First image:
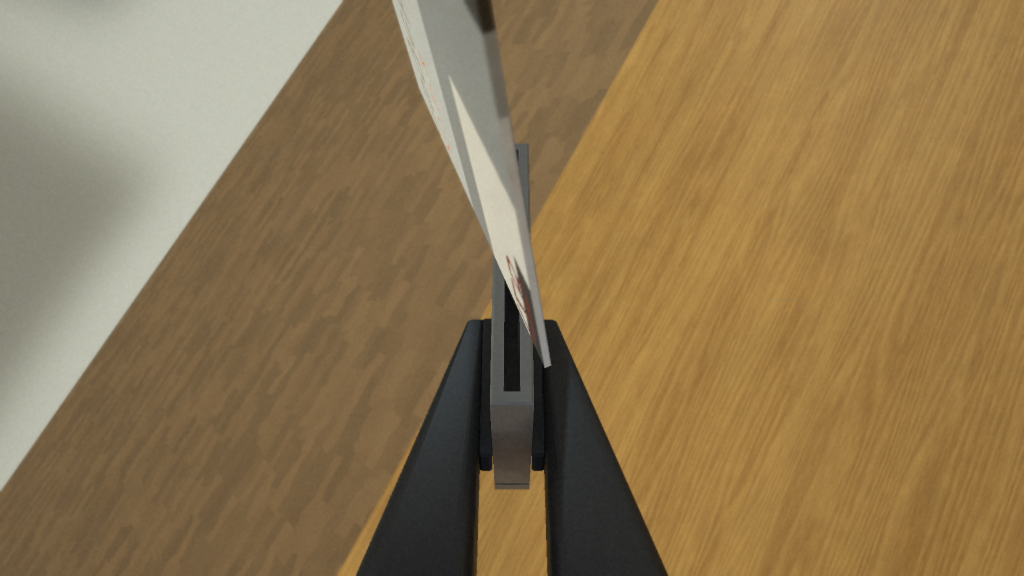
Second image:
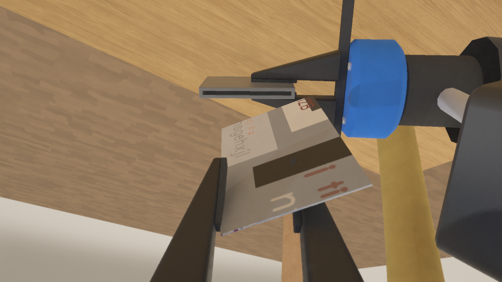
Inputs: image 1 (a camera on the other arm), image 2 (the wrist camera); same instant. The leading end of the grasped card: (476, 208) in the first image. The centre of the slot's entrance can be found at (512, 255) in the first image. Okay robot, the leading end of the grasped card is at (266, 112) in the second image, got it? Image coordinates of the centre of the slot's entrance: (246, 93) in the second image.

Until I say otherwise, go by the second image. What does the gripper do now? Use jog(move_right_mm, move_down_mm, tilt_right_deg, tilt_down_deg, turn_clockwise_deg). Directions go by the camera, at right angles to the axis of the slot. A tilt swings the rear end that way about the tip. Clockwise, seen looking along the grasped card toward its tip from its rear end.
jog(-11.9, -5.1, -5, -7, 21)
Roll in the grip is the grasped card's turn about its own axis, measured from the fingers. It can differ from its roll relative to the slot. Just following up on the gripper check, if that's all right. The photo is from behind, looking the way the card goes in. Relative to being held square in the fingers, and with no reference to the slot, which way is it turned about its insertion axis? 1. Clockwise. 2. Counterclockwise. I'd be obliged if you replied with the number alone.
2
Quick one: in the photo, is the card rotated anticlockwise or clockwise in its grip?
It's rotated anticlockwise in its grip.
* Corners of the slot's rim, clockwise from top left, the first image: (505, 149), (518, 149), (520, 391), (503, 391)
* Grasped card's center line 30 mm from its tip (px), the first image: (431, 40)
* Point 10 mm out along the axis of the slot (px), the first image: (512, 218)
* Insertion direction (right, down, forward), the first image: [0.00, 0.58, 0.81]
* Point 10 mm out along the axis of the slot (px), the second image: (246, 96)
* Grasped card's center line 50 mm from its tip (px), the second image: (279, 157)
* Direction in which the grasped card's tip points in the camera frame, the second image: [-0.07, -0.46, 0.88]
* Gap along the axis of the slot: 25.8 mm
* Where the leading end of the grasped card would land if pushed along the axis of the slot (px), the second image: (265, 101)
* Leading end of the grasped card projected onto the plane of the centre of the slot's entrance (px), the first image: (482, 309)
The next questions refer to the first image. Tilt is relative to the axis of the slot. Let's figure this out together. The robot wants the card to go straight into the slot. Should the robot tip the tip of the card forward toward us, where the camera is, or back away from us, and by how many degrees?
Forward toward us, 5 degrees.
